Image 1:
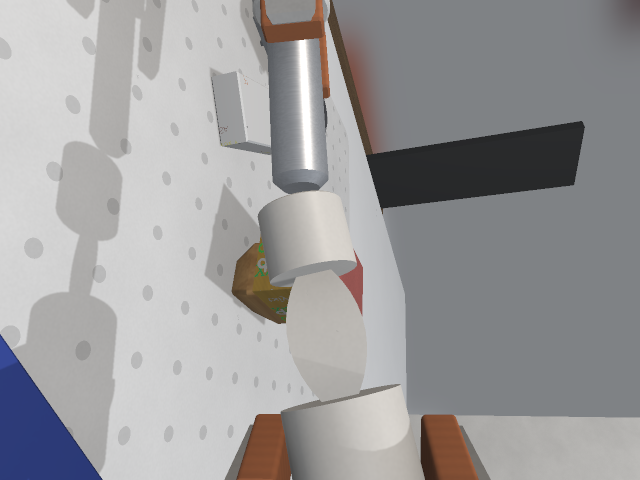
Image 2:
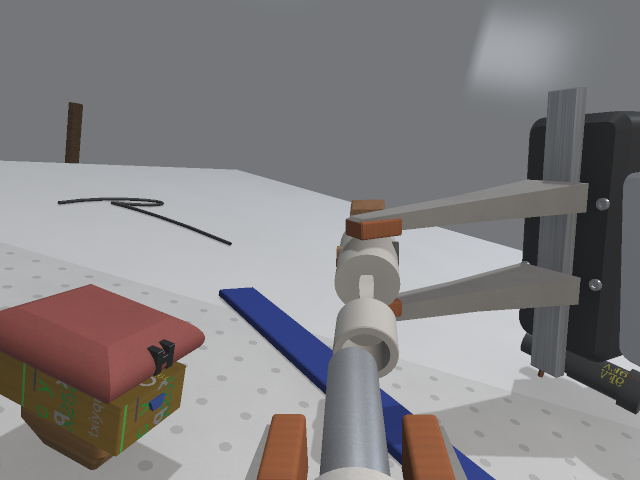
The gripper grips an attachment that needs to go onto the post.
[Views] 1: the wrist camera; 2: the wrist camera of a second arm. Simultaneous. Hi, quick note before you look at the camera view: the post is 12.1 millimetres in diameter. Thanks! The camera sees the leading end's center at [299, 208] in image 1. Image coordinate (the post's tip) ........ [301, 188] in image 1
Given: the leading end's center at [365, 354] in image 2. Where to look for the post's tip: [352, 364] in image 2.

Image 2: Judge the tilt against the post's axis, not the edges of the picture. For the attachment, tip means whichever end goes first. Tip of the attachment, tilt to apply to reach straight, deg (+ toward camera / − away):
9°
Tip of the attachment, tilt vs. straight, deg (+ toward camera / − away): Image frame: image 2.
-9°
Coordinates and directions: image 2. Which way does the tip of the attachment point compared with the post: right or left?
Left
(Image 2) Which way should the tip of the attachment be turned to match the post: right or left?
Right
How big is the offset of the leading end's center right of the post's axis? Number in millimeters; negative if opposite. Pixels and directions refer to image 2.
+3
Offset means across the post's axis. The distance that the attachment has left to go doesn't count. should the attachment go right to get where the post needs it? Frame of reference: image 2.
no
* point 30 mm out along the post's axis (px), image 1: [308, 331]
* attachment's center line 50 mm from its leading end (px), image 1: [357, 474]
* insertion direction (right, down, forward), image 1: [-0.06, -0.97, 0.23]
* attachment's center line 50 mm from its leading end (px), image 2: [367, 266]
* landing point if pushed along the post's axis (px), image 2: [366, 365]
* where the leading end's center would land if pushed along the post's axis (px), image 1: [298, 183]
